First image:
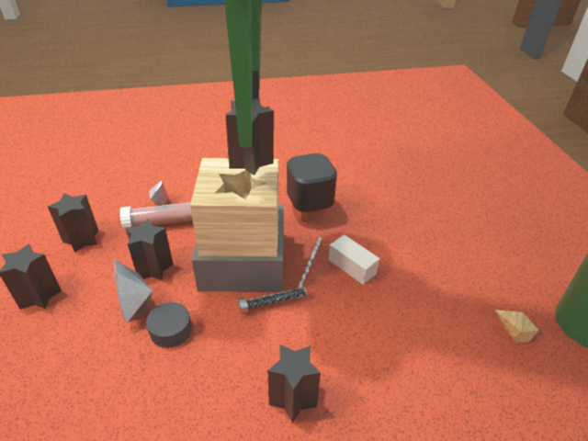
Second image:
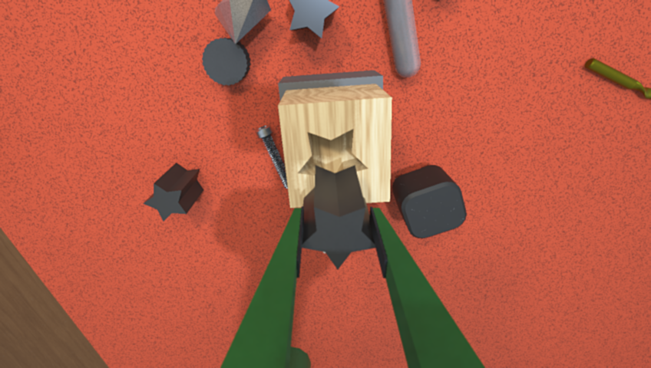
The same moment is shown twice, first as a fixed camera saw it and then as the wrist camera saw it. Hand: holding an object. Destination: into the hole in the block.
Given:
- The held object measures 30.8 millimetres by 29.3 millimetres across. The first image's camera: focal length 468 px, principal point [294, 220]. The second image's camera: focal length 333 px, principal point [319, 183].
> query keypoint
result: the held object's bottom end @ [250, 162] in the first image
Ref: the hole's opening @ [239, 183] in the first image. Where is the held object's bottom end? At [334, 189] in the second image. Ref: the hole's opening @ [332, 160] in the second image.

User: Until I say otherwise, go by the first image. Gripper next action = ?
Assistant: Roll the object 4° counterclockwise, as seen from its rear end. Shift the object 9 mm left. Then push it straight in.
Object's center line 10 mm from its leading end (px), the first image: [249, 150]
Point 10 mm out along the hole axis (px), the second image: [332, 166]
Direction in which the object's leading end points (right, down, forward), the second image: [0.00, -0.43, 0.90]
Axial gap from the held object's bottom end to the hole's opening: 18 mm
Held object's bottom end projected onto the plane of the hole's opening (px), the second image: [332, 175]
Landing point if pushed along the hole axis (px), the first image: [251, 183]
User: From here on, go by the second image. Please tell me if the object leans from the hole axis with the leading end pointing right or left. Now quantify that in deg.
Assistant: Right, 1°
